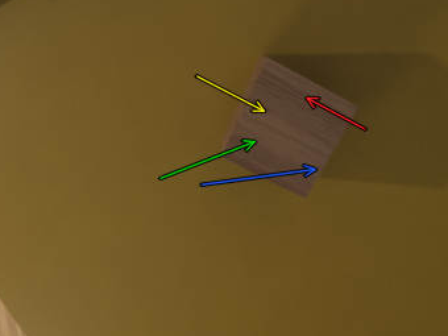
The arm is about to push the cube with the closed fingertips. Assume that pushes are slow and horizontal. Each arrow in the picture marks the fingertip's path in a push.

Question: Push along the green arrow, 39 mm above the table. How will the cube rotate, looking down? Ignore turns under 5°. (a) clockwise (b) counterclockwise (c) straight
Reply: c

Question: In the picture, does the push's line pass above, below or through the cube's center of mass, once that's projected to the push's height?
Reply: Through it

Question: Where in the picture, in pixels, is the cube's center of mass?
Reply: (282, 125)

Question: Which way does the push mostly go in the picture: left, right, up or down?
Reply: right
